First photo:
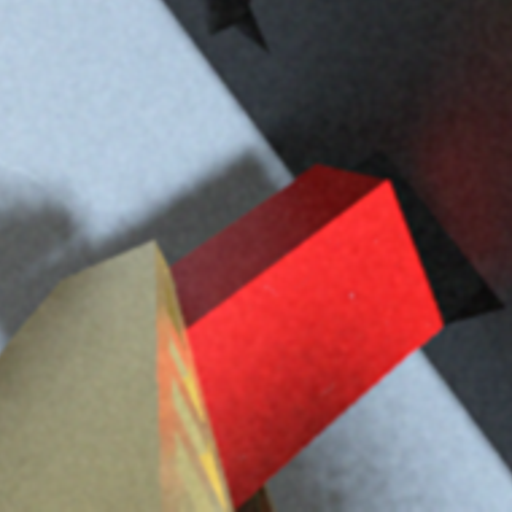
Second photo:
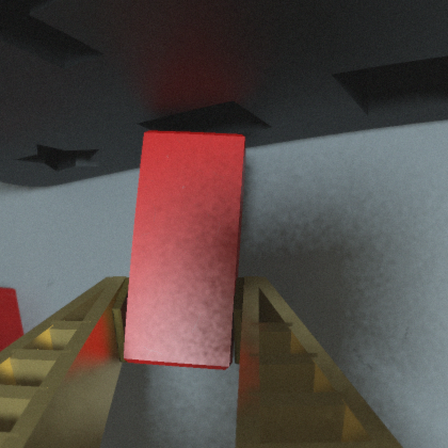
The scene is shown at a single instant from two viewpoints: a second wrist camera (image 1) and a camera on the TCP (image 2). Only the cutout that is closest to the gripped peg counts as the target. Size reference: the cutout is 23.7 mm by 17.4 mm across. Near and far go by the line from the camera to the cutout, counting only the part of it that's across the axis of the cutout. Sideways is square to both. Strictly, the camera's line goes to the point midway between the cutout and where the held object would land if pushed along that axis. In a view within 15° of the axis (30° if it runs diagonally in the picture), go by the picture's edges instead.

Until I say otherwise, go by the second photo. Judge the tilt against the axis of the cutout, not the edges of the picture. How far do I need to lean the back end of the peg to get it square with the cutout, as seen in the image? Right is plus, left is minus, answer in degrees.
4.2°

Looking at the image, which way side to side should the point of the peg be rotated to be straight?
Left

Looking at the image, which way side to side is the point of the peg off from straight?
Right

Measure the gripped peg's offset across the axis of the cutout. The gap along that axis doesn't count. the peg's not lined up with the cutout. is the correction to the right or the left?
to the right

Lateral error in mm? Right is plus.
-2 mm

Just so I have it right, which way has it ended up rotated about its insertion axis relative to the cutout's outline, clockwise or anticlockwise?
Clockwise

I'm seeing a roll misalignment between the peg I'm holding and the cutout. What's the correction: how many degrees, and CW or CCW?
27.5° CCW

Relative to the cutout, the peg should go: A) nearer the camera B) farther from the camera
A

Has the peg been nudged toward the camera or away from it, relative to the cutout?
Away from it

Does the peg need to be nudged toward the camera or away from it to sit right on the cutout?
Toward it
